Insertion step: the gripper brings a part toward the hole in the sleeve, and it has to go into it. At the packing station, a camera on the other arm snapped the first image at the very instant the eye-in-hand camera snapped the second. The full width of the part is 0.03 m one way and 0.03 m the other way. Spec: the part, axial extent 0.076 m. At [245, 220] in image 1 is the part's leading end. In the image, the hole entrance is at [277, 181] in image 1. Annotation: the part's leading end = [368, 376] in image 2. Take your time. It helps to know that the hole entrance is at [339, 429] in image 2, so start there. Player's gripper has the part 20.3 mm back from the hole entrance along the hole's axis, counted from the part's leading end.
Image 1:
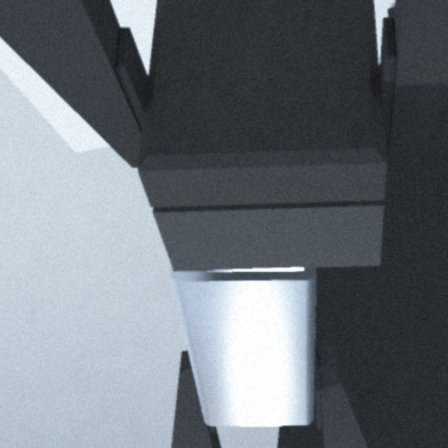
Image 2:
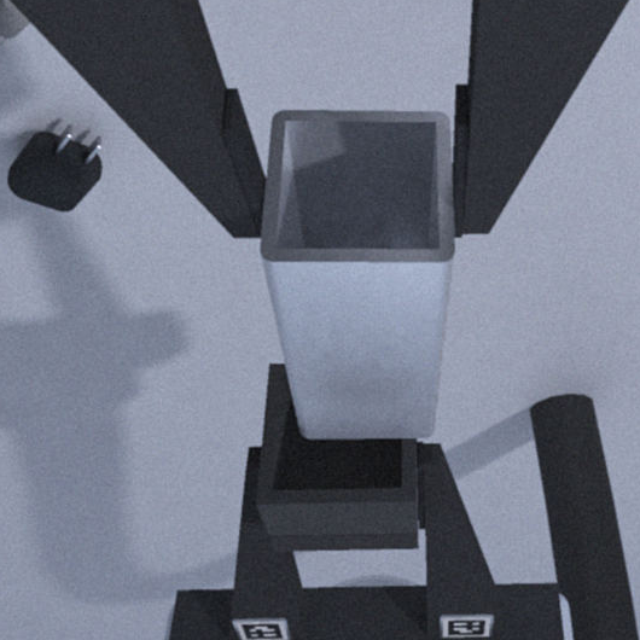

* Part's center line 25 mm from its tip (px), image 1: [251, 281]
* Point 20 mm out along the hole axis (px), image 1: [283, 232]
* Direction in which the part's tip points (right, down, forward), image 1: [0.00, -0.62, -0.79]
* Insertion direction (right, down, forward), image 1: [-0.04, -0.55, -0.83]
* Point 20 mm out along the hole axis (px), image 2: [332, 391]
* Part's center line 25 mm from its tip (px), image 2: [366, 326]
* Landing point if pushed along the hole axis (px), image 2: [373, 415]
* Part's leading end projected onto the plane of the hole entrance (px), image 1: [235, 168]
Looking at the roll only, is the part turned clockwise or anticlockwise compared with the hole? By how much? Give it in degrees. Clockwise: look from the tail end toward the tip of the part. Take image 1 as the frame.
0°
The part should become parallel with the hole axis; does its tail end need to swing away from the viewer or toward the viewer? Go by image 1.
Away
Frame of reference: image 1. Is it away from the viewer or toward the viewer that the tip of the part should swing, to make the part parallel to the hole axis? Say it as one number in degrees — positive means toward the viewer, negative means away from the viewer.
4
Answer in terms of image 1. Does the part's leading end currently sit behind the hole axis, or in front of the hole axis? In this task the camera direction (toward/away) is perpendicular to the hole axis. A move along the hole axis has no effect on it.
Behind
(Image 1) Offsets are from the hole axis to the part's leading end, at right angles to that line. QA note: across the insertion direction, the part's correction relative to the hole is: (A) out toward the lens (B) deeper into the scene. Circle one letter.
A
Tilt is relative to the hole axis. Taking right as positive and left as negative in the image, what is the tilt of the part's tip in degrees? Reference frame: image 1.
3°
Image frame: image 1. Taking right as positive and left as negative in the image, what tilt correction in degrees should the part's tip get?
-3°
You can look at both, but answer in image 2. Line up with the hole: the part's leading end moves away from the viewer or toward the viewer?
Toward
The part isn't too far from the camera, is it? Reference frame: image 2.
Yes, it is.
